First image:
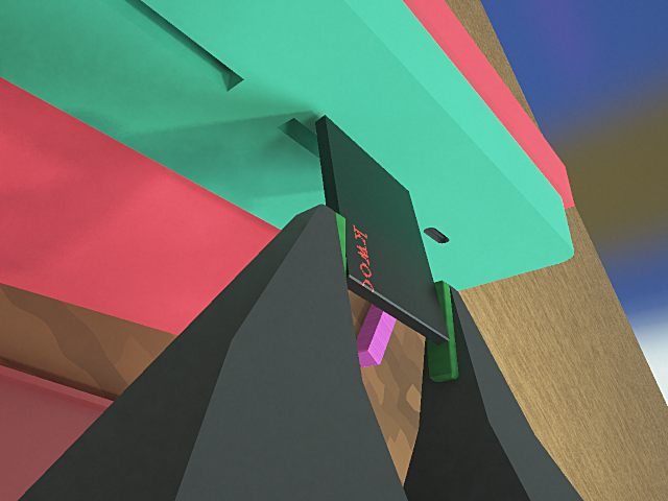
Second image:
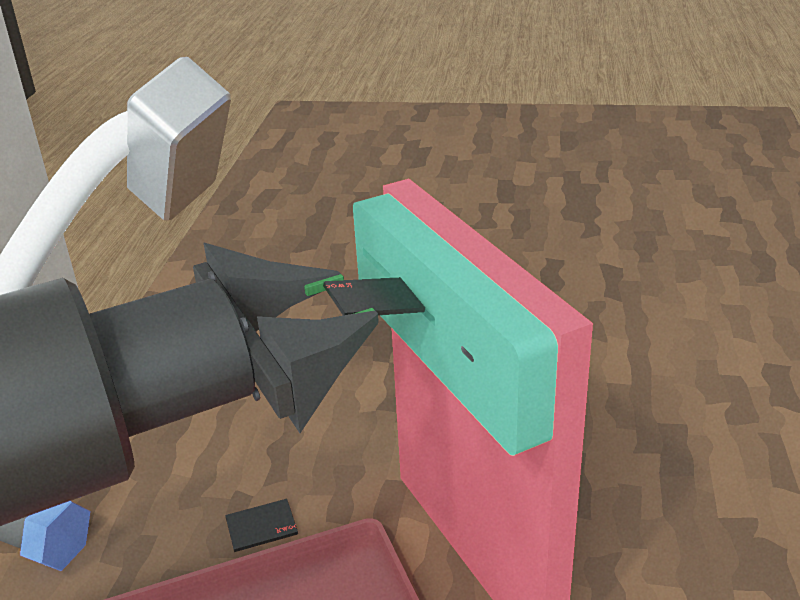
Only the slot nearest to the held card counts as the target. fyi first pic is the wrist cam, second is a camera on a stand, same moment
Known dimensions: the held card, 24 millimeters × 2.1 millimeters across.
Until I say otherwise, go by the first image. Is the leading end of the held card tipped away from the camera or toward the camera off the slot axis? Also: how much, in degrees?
12° away

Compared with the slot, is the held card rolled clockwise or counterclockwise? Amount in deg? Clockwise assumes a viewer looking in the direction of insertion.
0°

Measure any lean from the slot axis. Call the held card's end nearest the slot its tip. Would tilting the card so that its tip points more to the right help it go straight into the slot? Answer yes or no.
yes

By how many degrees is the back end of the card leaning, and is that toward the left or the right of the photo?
6°, toward the right.

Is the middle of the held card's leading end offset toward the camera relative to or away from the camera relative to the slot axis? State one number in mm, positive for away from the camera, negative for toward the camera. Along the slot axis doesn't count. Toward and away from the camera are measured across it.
-3.5

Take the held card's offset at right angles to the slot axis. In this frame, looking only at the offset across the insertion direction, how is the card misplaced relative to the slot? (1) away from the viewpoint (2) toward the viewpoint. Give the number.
2
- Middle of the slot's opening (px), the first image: (335, 159)
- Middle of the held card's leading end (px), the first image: (365, 158)
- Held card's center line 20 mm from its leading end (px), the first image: (384, 246)
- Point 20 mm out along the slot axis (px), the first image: (334, 258)
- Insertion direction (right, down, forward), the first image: [0.00, -0.89, 0.46]
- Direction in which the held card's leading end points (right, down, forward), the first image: [-0.10, -0.77, 0.63]
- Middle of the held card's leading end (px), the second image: (412, 294)
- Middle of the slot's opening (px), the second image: (418, 305)
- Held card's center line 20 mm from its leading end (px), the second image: (363, 297)
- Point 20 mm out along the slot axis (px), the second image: (371, 321)
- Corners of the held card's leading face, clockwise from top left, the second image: (401, 277), (425, 307), (424, 312), (400, 281)
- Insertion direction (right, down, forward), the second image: [0.89, -0.29, 0.37]
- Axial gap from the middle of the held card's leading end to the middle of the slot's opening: 2.5 mm
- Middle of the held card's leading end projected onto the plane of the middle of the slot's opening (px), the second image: (418, 292)
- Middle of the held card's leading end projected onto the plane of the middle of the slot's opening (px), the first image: (365, 147)
